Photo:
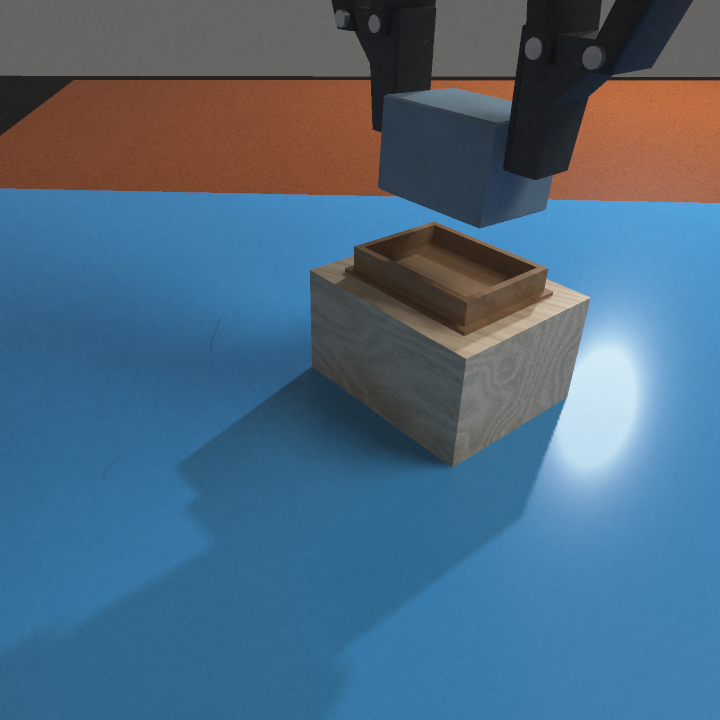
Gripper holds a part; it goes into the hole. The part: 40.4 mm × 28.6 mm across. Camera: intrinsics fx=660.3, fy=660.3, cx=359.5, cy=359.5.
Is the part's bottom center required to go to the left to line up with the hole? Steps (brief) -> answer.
Bottom at (459, 199), hole at (448, 257)
Gap along the axis ≈ 17.9 mm
Pushed straight in, it lands at (453, 256)
Its miss has a component of 4.8 px to the right
Scale that way ≈ 3.28 px/mm
Offset = 4.8 / 3.28 = 1.5 mm
=> yes

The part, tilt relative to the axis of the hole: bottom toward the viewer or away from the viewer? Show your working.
Bottom at (459, 199)
20 mm back along its center line: (469, 129)
If it were straight, that would be at (467, 129)
The difference has a component of 0.5 px away from the viewer
At about 0.87 px/mm, that's 0.5 / 0.87 = 0.6 mm
Its top leans asin(0.6 / 20) = 2° that way, so its bottom points toward the viewer
=> toward

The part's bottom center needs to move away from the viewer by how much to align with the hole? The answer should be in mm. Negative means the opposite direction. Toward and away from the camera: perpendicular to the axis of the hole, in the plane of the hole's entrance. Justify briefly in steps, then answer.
Bottom at (459, 199), hole at (448, 257)
Gap along the axis ≈ 17.9 mm
Pushed straight in, it lands at (453, 256)
Its miss has a component of 1.2 px away from the viewer
Scale that way ≈ 1.31 px/mm
Offset = 1.2 / 1.31 = 0.9 mm
=> -0.9

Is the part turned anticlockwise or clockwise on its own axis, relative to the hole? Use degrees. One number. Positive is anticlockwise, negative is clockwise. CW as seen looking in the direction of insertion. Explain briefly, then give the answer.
Across its bottom, its midline runs from (413, 182) to (512, 219)
Matched to the hole, that would run from (413, 182) to (512, 219)
So it's rolled about 0°
=> 0
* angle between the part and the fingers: 2 degrees
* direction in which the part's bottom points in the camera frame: [-0.05, 0.85, 0.52]
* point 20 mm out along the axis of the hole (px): (455, 193)
